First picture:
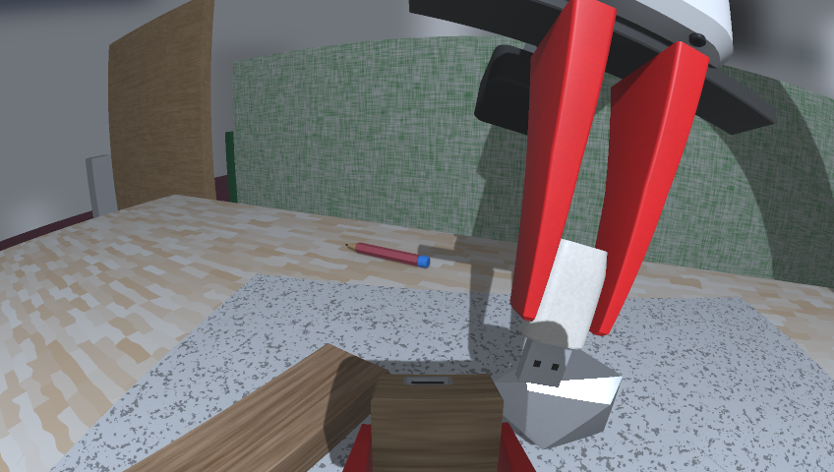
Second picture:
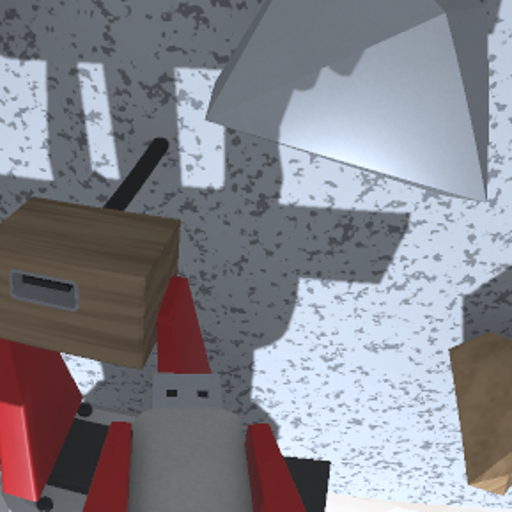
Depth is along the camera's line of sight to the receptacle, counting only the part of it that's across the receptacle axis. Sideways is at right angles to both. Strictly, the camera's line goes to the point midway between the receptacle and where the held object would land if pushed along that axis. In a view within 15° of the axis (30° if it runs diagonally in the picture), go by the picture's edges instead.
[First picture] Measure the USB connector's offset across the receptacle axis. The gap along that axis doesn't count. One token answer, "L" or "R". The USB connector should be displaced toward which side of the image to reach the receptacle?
L
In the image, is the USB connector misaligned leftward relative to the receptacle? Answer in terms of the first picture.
No
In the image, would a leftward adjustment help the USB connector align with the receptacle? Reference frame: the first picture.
Yes
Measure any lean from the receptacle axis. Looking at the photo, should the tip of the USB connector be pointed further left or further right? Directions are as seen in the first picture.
It should be pointed further right.
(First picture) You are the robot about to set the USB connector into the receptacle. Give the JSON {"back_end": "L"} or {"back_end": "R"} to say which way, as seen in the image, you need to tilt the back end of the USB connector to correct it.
{"back_end": "L"}
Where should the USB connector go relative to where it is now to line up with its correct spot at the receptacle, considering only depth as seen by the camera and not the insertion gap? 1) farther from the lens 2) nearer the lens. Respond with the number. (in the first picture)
1
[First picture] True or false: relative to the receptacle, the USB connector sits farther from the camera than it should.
False
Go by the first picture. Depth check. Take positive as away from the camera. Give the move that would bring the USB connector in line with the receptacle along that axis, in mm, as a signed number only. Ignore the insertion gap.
+6.7
